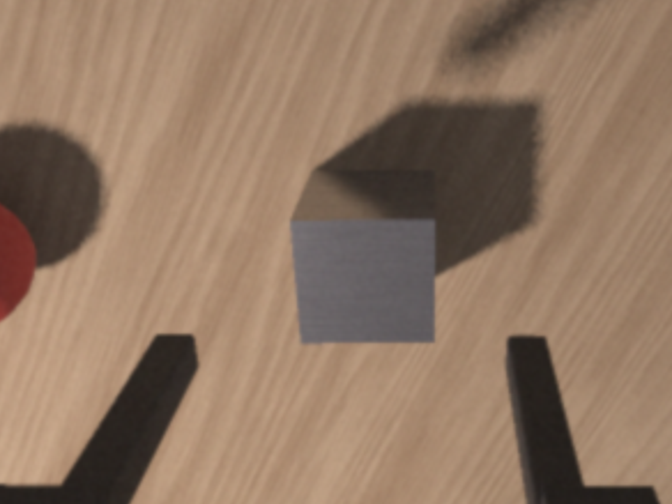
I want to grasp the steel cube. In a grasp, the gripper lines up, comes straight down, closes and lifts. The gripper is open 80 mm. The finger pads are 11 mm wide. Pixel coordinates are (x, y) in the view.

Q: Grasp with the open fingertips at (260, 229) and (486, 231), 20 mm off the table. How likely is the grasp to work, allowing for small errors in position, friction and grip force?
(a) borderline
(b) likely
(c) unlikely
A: b
